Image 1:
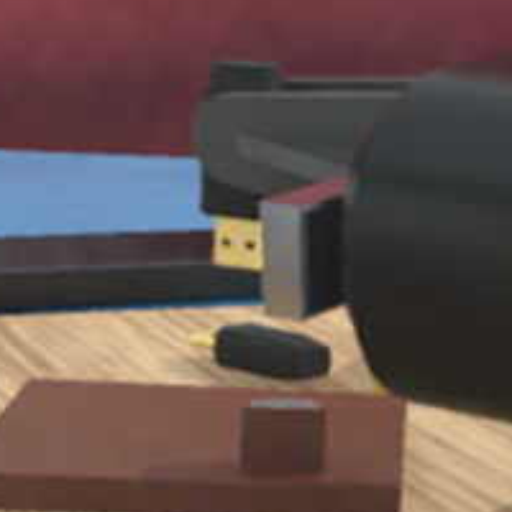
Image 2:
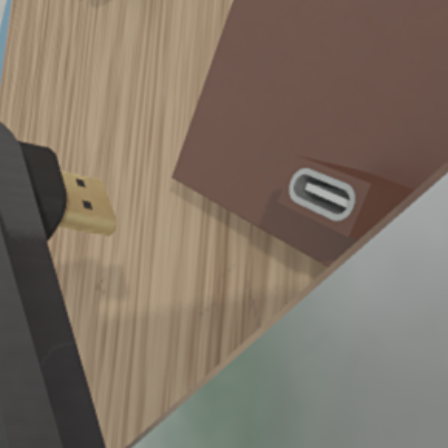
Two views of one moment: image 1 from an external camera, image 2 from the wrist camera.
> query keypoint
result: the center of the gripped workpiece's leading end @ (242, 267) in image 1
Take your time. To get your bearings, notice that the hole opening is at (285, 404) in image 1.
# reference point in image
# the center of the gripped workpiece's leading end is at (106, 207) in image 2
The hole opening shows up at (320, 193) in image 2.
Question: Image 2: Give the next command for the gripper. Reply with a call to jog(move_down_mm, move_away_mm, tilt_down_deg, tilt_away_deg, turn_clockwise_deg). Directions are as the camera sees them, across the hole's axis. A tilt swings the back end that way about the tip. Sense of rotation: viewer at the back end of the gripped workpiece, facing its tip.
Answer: jog(-6.4, -7.1, 0, 0, -25)

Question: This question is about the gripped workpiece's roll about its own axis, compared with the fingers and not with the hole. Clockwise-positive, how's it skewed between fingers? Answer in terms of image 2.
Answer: -9°

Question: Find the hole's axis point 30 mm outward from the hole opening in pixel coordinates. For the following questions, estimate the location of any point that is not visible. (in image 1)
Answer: (290, 193)

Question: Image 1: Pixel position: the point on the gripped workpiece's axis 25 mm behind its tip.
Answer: (245, 80)

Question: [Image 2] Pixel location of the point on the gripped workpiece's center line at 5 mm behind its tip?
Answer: (65, 199)

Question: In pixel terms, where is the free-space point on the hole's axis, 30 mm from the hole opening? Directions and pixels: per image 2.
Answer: (67, 137)

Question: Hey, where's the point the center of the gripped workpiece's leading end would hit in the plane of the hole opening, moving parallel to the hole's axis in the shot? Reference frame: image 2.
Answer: (263, 239)

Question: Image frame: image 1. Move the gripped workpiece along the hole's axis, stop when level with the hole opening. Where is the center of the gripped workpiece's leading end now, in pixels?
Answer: (239, 414)

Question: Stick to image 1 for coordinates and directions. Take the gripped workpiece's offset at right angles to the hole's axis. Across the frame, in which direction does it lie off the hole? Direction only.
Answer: left

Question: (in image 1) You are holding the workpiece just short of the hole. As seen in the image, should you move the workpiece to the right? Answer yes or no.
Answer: Yes
